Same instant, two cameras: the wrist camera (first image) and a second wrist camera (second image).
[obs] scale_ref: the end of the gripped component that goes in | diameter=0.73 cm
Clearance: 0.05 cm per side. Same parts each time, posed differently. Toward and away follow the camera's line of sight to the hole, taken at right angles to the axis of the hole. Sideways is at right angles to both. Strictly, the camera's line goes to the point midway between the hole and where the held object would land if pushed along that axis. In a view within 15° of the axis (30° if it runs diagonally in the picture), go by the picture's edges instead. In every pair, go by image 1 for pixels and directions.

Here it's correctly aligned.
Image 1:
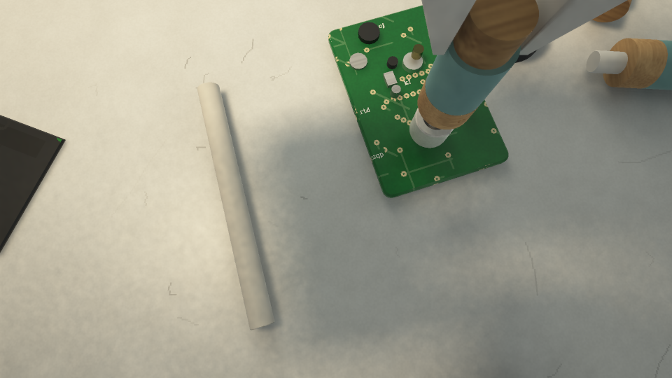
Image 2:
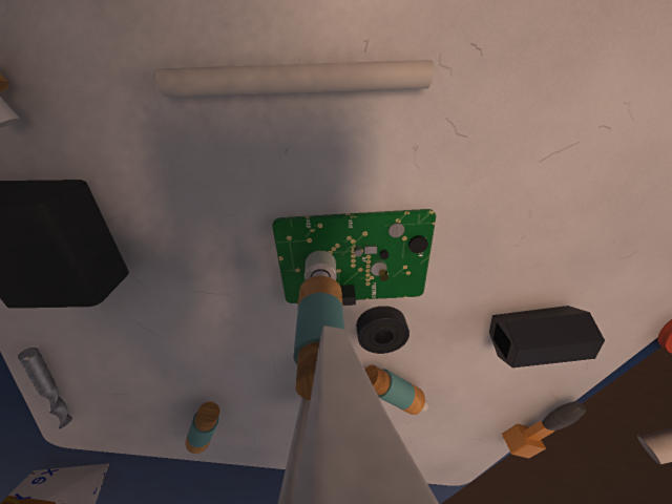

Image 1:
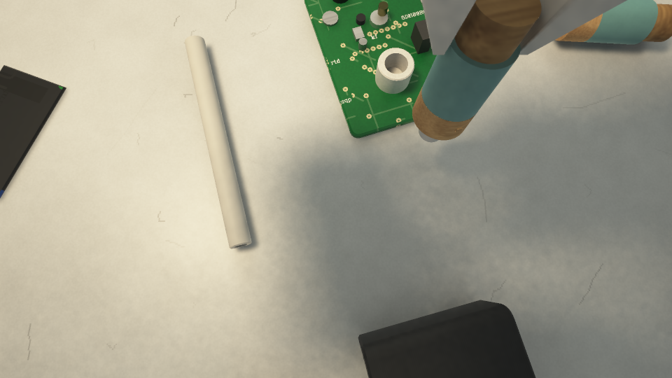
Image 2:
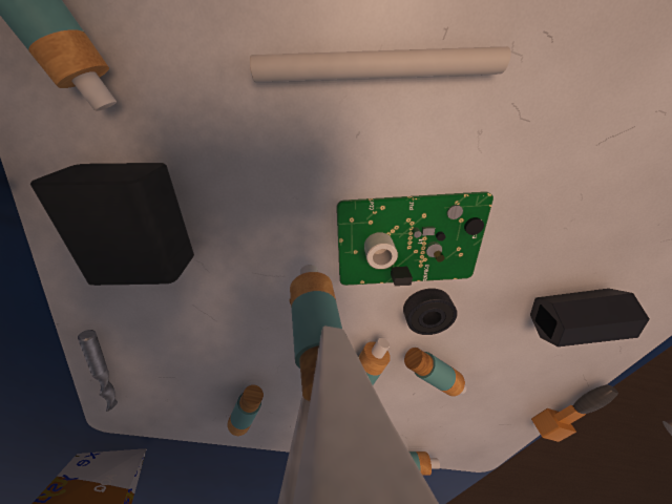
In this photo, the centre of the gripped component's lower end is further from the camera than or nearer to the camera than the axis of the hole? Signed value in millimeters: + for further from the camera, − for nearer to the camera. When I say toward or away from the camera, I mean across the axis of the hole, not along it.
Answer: -24.5
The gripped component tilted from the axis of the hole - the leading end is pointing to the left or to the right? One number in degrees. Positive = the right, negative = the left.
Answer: 0
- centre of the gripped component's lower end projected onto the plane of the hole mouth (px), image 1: (422, 143)
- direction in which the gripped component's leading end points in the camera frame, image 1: [-0.07, 0.38, 0.92]

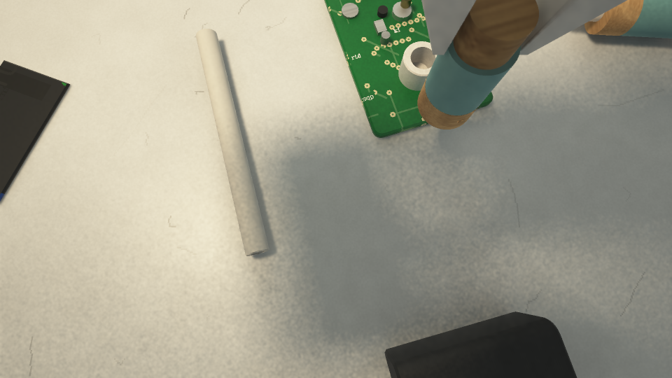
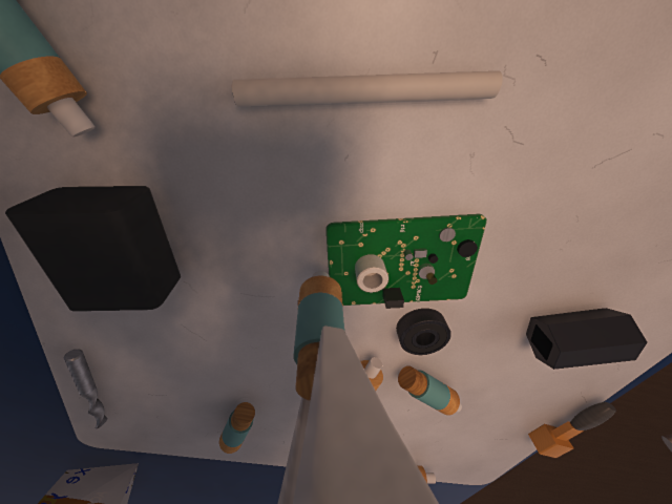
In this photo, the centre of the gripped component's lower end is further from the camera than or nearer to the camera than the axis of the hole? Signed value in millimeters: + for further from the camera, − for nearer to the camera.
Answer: -18.0
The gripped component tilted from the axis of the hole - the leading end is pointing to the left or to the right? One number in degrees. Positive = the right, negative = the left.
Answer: 0
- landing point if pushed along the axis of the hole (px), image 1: (435, 118)
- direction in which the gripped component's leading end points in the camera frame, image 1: [0.00, 0.23, 0.97]

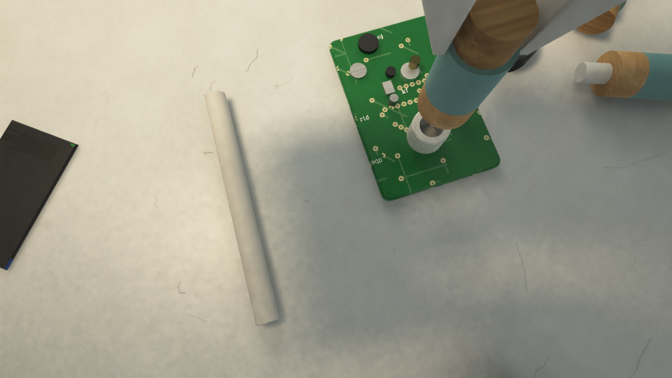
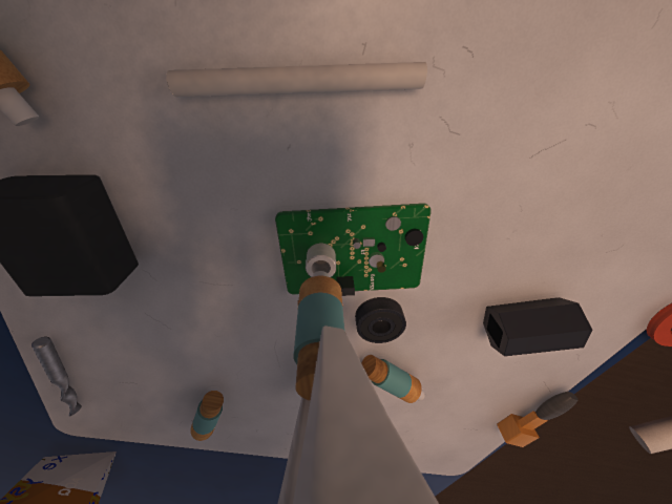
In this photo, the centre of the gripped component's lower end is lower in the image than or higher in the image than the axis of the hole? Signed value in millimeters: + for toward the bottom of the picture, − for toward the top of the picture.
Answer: 0.2
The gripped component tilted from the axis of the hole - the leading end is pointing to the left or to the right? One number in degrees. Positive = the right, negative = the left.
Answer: 0
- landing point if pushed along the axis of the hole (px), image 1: (430, 126)
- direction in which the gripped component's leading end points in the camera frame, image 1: [0.00, 0.23, 0.97]

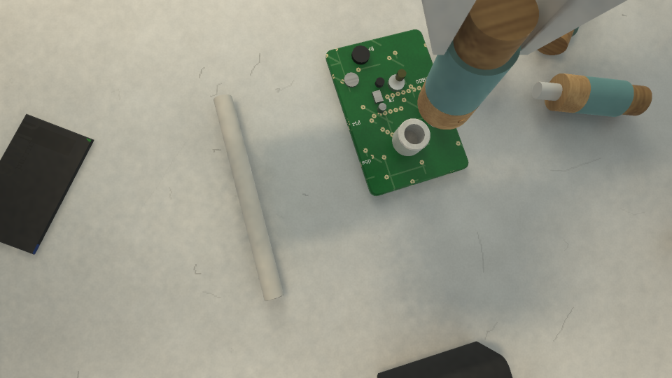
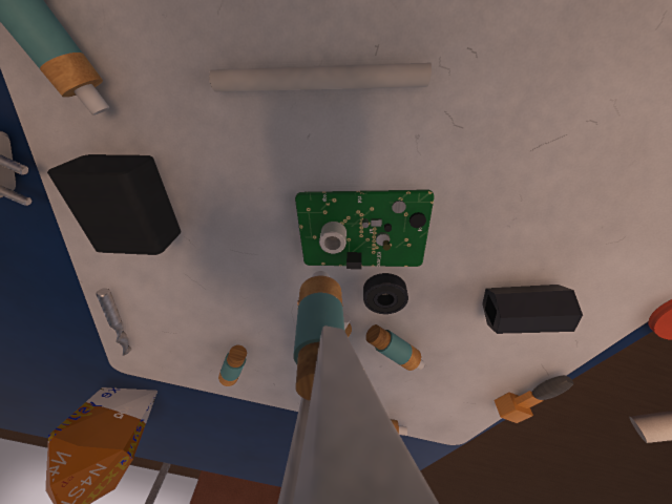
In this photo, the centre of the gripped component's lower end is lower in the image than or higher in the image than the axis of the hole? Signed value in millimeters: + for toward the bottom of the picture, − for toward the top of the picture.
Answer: 3.3
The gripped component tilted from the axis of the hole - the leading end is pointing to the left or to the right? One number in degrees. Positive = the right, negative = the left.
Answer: 6
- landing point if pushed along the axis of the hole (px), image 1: (409, 142)
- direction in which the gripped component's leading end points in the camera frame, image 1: [0.00, 0.23, 0.97]
